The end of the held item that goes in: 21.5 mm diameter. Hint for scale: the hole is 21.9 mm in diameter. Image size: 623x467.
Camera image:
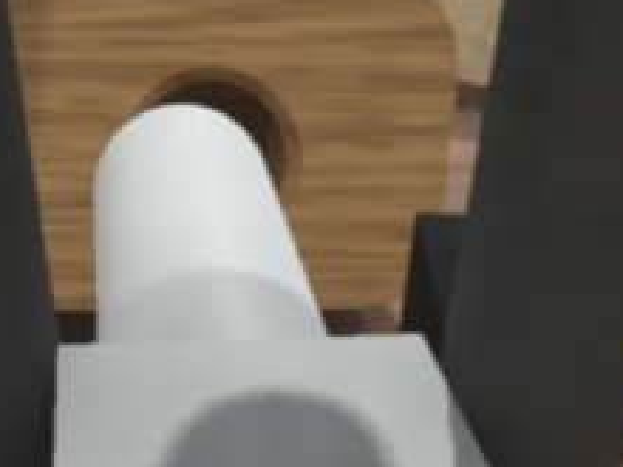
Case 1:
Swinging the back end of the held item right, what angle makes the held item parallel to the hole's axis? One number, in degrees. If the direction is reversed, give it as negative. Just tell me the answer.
-1

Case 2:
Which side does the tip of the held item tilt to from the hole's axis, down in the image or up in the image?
Up

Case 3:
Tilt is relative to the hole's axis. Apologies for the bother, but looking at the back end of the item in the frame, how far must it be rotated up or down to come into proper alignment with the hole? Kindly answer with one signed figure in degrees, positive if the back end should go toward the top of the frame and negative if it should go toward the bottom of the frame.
+6°

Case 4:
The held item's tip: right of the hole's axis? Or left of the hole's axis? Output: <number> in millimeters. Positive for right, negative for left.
-5

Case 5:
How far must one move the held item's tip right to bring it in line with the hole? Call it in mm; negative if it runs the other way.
5

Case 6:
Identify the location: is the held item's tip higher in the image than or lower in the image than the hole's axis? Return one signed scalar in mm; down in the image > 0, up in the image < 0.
-2

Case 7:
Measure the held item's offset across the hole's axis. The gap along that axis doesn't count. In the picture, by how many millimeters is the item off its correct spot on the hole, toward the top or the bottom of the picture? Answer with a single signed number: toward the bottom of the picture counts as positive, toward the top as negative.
-2 mm
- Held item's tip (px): (181, 194)
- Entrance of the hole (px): (211, 164)
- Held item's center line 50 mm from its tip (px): (217, 376)
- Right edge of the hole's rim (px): (288, 163)
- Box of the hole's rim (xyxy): [134, 82, 288, 241]
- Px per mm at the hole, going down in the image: 7.3

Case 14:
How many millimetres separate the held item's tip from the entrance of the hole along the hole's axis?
Can't tell exactly from nearly end-on: roughly 21 to 41 mm. A side view would settle it.
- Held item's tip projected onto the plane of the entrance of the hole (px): (174, 151)
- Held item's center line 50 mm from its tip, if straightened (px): (204, 325)
